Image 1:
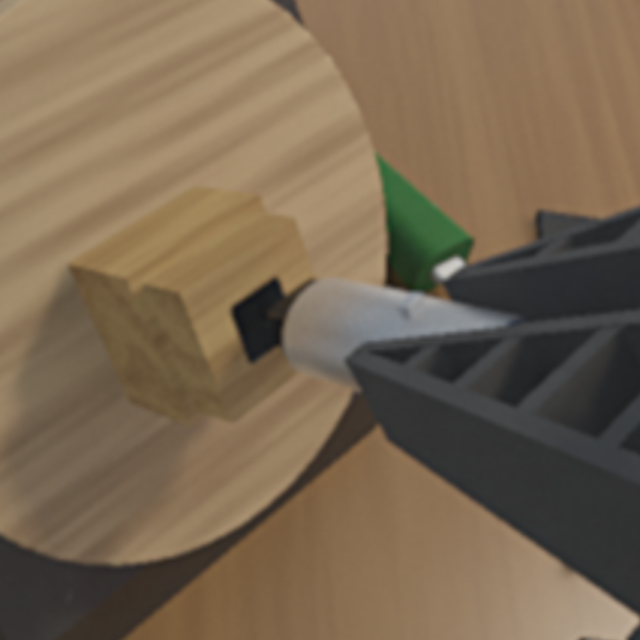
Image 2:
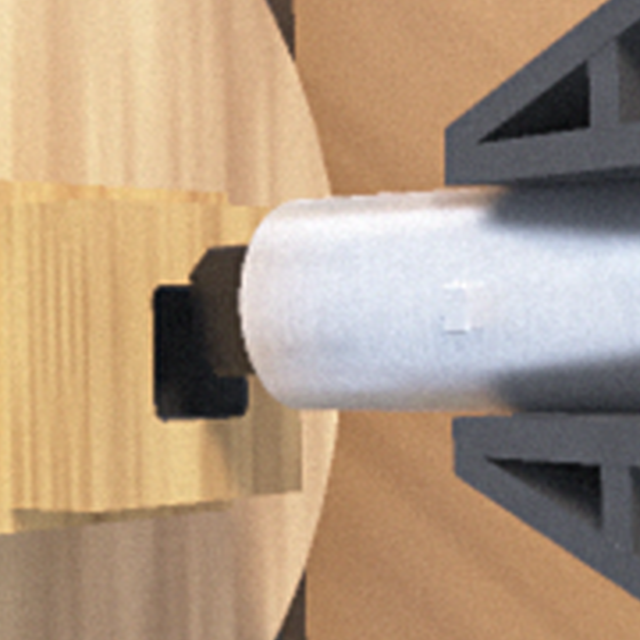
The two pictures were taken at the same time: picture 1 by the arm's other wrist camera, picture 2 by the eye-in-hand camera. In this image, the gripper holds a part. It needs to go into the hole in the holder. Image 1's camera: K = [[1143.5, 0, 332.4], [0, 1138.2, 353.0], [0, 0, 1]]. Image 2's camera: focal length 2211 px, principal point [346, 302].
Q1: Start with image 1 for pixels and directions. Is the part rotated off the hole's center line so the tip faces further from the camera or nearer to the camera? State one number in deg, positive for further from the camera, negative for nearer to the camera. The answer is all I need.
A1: 0
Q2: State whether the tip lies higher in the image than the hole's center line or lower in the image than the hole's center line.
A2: higher
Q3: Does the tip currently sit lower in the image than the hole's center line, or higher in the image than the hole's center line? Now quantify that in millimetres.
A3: higher, 1.3 mm
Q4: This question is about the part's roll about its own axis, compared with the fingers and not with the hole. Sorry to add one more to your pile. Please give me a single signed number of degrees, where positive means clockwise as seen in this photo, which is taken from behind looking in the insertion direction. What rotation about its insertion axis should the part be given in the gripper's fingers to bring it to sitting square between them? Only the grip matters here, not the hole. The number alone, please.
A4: 3
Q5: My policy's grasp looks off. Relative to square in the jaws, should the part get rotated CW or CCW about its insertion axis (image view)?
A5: CW
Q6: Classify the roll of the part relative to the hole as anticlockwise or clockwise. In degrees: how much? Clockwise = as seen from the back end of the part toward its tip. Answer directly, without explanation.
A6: anticlockwise, 4 degrees
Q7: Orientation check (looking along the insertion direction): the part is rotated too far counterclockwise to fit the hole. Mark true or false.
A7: True
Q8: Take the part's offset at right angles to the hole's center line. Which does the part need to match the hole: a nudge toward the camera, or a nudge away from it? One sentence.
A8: It needs a nudge toward the camera.
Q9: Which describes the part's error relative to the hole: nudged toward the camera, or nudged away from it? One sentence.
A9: It's nudged away from the camera.
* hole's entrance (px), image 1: [264, 320]
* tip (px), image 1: [285, 316]
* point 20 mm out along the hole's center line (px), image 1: [352, 342]
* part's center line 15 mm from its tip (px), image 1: [351, 333]
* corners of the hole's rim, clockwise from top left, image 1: [229, 308], [277, 275], [296, 331], [250, 364]
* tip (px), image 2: [219, 307]
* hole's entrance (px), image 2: [201, 352]
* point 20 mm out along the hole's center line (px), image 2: [396, 348]
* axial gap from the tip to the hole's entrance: 0.8 mm
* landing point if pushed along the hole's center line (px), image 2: [212, 308]
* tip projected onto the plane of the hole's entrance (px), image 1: [282, 316]
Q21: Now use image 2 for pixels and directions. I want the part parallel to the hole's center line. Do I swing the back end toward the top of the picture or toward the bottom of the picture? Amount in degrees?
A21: 0 degrees
